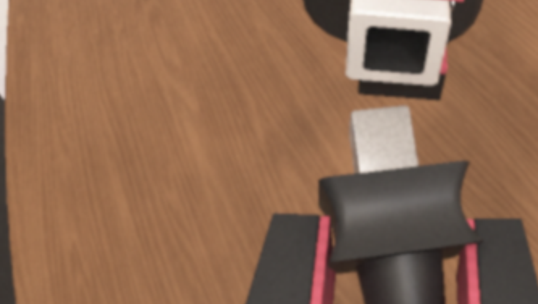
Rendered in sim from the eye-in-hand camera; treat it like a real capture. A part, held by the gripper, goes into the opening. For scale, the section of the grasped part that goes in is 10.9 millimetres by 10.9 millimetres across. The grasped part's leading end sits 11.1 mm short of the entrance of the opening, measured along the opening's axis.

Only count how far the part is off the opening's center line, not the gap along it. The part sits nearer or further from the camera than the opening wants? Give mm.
Further, 6.9 mm.
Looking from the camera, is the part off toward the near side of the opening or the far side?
Far side
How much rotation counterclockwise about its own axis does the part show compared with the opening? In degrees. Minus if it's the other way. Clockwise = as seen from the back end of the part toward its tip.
1
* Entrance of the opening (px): (396, 51)
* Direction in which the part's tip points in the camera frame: [-0.15, -0.94, 0.31]
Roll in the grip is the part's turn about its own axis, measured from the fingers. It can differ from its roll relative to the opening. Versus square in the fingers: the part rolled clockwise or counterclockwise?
Clockwise
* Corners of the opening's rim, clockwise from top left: (366, 25), (432, 30), (423, 75), (362, 70)
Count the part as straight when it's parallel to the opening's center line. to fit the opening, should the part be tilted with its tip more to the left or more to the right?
right
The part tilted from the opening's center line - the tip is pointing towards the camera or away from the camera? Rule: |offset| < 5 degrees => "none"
Towards
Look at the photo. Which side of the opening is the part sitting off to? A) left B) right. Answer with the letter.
A
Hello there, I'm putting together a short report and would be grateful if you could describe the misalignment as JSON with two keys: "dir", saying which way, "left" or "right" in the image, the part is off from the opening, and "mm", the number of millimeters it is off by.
{"dir": "left", "mm": 3.1}
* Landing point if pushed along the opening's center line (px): (379, 74)
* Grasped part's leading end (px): (377, 117)
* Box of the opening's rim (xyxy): [362, 25, 432, 75]
